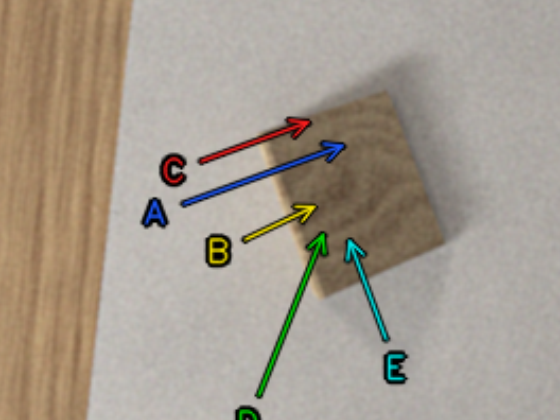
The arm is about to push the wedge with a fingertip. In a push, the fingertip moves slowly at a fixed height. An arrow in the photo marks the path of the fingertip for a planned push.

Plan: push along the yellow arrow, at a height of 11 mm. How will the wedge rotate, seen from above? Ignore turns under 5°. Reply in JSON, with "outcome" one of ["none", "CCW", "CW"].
{"outcome": "none"}
